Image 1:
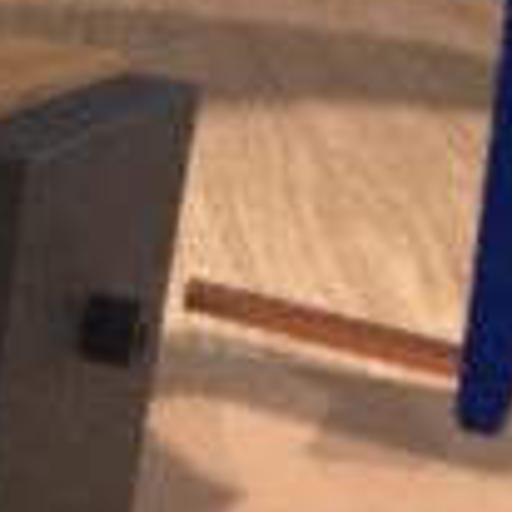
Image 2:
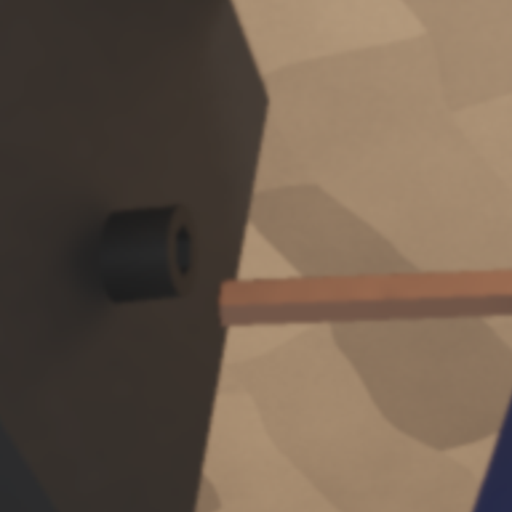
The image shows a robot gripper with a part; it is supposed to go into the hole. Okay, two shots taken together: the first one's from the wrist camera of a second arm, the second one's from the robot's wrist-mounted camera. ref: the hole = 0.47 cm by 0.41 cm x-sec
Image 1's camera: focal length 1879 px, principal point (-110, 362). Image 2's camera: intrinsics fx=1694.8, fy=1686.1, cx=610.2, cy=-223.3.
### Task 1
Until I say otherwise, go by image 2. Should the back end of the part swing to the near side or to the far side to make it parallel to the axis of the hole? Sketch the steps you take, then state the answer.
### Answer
Tip at (221, 303)
20 mm back along its center line: (453, 294)
If it were straight, that would be at (450, 281)
The difference has a component of 3.7 px to the far side
At about 2.14 px/mm, that's 3.7 / 2.14 = 1.7 mm
Its back end leans asin(1.7 / 20) = 5° that way, so its tip points to the near side
So: near side
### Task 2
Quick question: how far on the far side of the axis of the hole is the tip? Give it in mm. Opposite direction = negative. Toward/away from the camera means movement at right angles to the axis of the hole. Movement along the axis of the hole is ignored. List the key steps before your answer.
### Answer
Image 2: tip at (221, 303), hole at (183, 250)
Image 1: tip at (188, 293), hole at (141, 336)
Let g be the gap along the axis, d the offset away from image 2's camera, and s the offset downward in image 2
s ≈ 4.8 mm
In image 2 it looks 3.0 mm out along the axis: 0.95 g + 0.32 d - 0.01 s = 3.0
In image 1 it looks -5.7 mm across the axis (down is positive): 0.81 d - 0.59 s = -5.7
Solving: g = 4.4 mm, d = -3.5 mm
So: -3.5
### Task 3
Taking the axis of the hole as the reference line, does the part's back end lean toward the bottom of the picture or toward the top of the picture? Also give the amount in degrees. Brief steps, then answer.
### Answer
Tip at (221, 303)
20 mm back along its center line: (453, 294)
If it were straight, that would be at (450, 281)
The difference has a component of 14.0 px toward the bottom of the picture
At about 12.07 px/mm, that's 14.0 / 12.07 = 1.2 mm
Its back end leans asin(1.2 / 20) = 3° that way, so its tip points toward the top of the picture
So: down, 3°
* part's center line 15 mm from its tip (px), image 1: (319, 327)
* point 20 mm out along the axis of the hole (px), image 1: (318, 376)
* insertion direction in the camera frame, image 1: [-0.91, -0.22, 0.35]
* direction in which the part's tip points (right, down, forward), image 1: [-0.86, -0.25, 0.44]
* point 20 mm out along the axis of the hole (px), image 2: (404, 228)
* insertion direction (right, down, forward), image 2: [-0.99, 0.12, 0.06]
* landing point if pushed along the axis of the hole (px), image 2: (171, 308)
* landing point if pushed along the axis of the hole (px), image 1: (150, 285)
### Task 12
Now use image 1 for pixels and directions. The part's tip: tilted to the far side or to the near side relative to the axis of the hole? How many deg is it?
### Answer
far side, 6°
